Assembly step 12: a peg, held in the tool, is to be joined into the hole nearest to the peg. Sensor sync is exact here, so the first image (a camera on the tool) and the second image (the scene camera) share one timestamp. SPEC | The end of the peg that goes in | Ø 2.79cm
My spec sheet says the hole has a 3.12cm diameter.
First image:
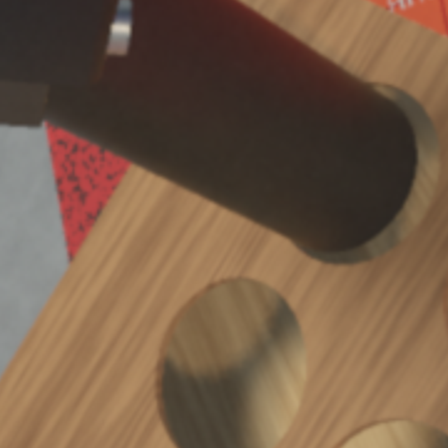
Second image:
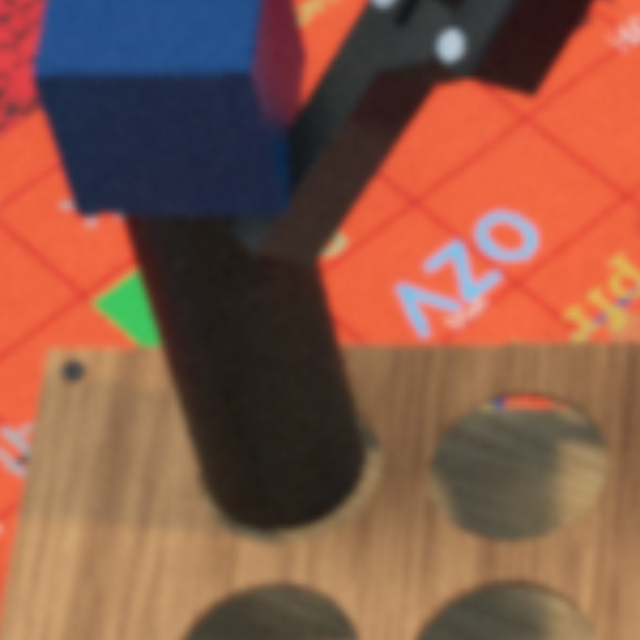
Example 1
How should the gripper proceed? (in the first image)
It's lined up and straight, so push it straight in.
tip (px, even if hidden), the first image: (346, 172)
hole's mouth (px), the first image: (351, 171)
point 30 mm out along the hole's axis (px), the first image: (237, 106)
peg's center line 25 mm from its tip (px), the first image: (253, 119)
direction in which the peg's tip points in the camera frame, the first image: [0.72, 0.40, 0.57]
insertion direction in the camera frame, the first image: [0.72, 0.40, 0.57]
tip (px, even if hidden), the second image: (286, 470)
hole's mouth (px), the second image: (290, 468)
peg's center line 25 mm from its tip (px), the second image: (262, 384)
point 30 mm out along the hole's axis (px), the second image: (262, 364)
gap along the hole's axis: 0.0002 m
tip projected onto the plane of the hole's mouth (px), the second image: (286, 471)
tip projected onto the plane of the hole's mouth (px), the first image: (347, 172)
